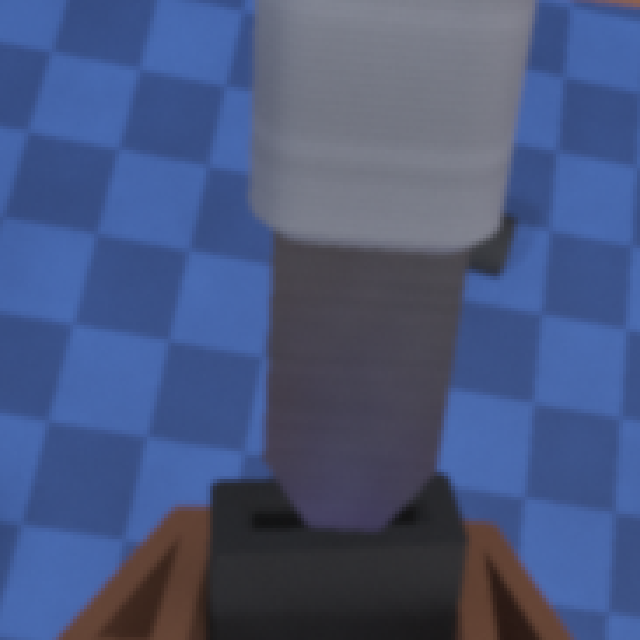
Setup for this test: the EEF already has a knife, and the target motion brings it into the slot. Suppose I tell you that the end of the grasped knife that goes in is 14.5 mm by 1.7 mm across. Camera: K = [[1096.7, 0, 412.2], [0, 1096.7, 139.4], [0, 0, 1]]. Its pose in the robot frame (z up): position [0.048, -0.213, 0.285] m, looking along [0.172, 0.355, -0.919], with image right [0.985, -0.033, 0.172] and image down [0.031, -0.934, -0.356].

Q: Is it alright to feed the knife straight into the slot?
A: No. Swing the knife's back end 9° away from the viewer, pivoting on its leading end. Twist it 9° anticlockwise, as seen from its back end. Shift the knife 0.7 mm to the left and 4.4 mm away from the viewer. Then guide it straight in.

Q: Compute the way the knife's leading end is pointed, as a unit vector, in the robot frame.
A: [0.01, -0.64, -0.76]

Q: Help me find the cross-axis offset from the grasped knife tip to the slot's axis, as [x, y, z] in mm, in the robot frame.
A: [-0.1, 2.9, -3.3]

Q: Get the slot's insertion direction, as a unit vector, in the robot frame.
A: [0.00, -0.75, -0.66]
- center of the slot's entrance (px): (337, 510)
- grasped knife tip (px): (344, 525)
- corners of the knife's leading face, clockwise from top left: (309, 519), (379, 524), (379, 531), (308, 526)
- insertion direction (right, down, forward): [-0.09, 0.94, 0.34]
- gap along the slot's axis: 2.0 mm
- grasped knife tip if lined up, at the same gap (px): (338, 492)
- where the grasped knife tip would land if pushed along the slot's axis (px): (342, 544)
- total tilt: 9°
